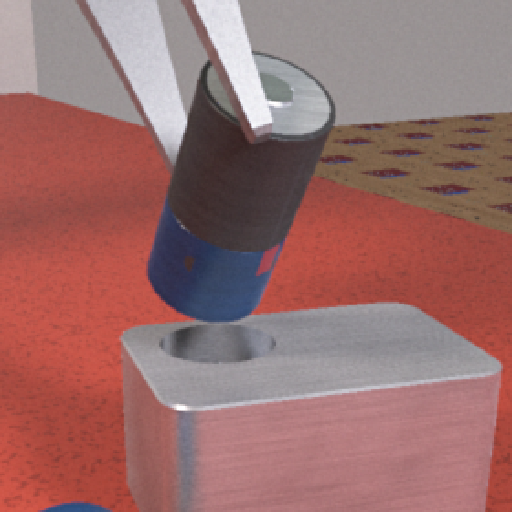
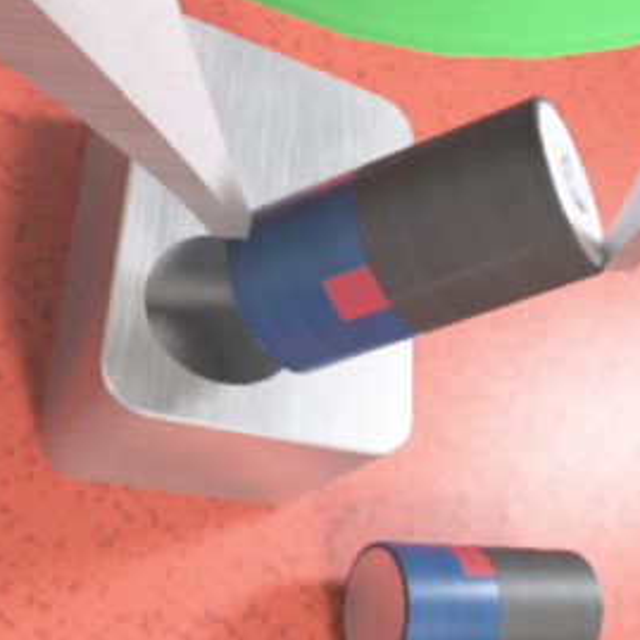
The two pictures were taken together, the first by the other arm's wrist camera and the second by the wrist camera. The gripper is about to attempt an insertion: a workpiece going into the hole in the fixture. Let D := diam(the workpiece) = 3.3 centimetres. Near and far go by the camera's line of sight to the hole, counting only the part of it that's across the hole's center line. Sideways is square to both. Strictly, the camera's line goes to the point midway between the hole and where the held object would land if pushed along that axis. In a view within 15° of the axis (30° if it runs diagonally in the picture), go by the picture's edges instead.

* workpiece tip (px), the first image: [204, 279]
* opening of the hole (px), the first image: [217, 342]
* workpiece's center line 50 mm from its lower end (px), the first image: [255, 132]
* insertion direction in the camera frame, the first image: [0.00, 0.91, 0.42]
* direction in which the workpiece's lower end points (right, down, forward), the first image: [-0.27, 0.59, 0.76]
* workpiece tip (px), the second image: [279, 293]
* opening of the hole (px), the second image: [228, 308]
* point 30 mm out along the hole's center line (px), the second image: [290, 247]
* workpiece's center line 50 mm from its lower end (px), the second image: [516, 205]
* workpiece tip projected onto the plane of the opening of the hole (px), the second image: [238, 330]
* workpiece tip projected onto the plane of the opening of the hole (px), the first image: [205, 347]
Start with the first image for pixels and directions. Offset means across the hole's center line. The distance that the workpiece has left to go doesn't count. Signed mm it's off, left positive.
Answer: 3.5 mm
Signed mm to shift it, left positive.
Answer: -3.5 mm
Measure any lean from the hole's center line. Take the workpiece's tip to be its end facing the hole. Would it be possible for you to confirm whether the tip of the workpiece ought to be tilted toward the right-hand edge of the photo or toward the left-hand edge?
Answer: It ought to be tilted toward the right-hand edge.
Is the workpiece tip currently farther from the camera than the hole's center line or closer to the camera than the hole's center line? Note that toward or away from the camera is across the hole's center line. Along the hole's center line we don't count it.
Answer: closer
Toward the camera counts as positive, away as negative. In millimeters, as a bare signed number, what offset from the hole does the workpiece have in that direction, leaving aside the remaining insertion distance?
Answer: 3.7
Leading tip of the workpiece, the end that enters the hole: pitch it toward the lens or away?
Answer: Toward the lens
